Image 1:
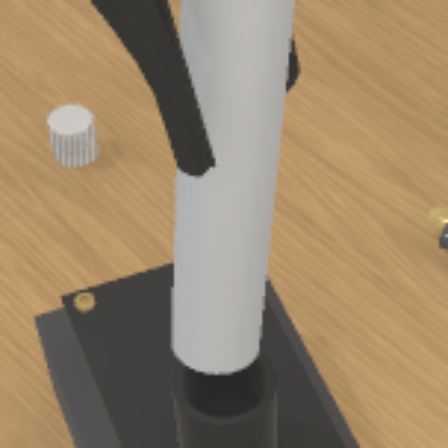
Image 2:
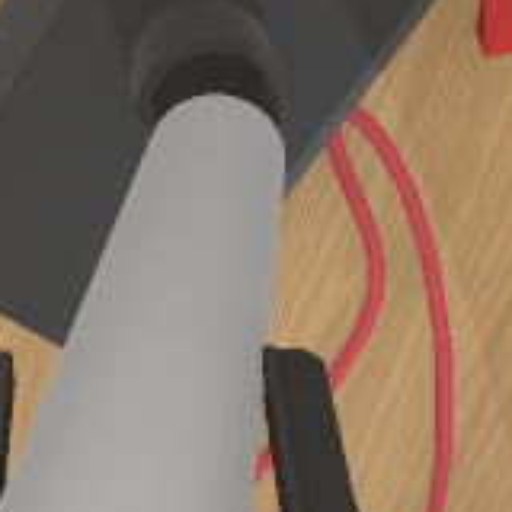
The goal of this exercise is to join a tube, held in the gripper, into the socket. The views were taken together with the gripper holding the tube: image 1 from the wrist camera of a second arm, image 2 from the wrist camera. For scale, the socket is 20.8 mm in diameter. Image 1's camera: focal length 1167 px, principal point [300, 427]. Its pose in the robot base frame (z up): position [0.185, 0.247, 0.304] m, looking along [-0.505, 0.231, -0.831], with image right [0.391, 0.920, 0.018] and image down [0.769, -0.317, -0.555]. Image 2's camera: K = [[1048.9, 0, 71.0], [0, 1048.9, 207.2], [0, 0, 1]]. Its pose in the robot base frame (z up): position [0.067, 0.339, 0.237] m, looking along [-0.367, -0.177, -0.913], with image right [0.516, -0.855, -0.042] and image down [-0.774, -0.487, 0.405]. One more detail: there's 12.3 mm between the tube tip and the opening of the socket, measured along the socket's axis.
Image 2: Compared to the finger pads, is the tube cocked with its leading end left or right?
right
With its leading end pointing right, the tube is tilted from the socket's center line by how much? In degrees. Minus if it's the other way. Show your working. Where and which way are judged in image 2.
Leading end at [216, 159]
50 mm back along its center line: [171, 338]
If it were straight, that would be at [256, 334]
The difference has a component of 84.2 px left
At about 9.61 px/mm, that's 84.2 / 9.61 = 8.8 mm
Its rear end leans asin(8.8 / 50) = 10° that way, so its leading end points right
=> 10
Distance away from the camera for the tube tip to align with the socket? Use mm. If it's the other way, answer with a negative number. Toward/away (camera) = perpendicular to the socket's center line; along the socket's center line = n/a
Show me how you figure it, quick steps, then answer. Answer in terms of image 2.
Image 2: leading end at [216, 159], socket at [214, 115]
Image 1: leading end at [215, 343], socket at [224, 381]
Let g be the gap along the axis, d the offset away from image 2's camera, and s the offset to the right in image 2
s ≈ -1.2 mm
In image 2 it looks 6.2 mm out along the axis: 0.34 g + 0.94 d + 0.01 s = 6.2
In image 1 it looks 8.9 mm out along the axis: 0.59 g + 0.34 d - 0.73 s = 8.9
Solving: g = 12.4 mm, d = 2.1 mm
=> -2.1
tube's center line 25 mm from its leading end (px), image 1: [221, 258]
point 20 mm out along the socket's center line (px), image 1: [221, 329]
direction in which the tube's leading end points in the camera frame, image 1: [-0.10, 0.68, 0.73]
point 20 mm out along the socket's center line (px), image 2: [225, 162]
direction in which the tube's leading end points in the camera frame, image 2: [0.22, -0.42, 0.88]
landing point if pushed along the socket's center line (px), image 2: [209, 131]
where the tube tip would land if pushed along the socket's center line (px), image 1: [217, 374]
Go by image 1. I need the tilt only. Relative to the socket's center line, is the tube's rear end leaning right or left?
right
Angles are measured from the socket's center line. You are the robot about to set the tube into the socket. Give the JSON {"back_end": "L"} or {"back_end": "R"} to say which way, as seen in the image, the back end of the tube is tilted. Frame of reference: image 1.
{"back_end": "R"}
